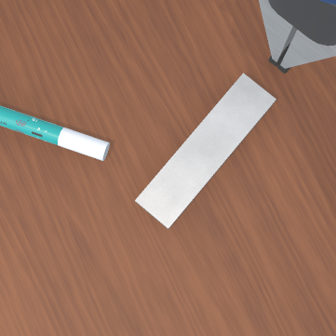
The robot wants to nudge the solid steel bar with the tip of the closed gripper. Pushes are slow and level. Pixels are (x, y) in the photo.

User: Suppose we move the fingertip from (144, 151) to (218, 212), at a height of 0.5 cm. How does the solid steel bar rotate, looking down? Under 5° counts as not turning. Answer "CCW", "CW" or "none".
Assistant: CCW
